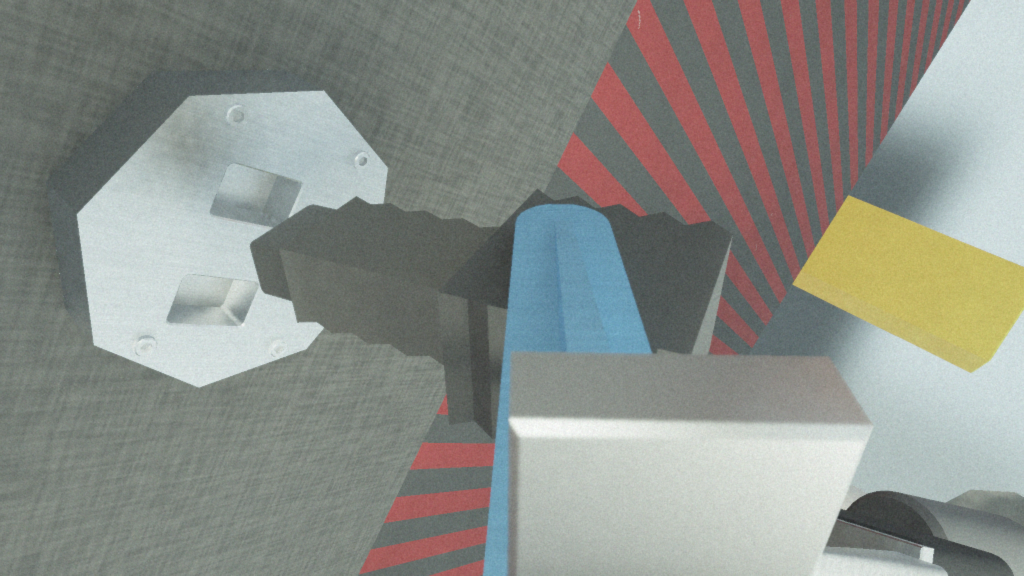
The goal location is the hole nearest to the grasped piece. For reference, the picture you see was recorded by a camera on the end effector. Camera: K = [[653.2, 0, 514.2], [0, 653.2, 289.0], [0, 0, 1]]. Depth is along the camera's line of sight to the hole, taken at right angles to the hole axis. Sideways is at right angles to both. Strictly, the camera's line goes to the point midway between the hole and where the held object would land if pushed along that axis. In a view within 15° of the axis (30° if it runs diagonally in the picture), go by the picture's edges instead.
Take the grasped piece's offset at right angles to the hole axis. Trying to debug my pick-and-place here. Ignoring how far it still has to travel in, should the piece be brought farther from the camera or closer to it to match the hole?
Farther

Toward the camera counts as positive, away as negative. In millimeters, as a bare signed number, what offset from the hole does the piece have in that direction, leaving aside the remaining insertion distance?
5.1

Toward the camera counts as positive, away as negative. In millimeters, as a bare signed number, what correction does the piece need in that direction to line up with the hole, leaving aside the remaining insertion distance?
-5.1

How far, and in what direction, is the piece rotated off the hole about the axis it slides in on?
33 degrees counterclockwise

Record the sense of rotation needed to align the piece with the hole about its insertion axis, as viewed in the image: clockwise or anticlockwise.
clockwise

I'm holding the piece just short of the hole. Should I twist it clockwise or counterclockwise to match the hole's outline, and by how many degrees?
Clockwise, 33 degrees.

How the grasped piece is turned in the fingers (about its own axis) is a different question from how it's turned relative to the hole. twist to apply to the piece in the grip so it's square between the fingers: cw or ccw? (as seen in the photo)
cw

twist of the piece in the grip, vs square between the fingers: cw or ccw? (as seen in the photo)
ccw

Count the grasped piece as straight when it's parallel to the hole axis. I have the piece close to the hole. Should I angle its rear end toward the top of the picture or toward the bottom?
Bottom

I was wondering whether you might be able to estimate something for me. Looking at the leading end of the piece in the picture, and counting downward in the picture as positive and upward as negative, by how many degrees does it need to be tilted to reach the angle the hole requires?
-19°

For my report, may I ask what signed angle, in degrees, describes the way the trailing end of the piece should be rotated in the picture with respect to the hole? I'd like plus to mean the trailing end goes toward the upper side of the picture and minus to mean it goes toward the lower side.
-19°

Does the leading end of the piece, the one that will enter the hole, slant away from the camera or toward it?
toward

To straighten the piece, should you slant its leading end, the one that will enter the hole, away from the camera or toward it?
away

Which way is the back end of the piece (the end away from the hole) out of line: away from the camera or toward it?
Away from the camera

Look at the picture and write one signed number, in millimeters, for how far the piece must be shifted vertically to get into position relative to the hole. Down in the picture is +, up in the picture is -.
-5.1 mm
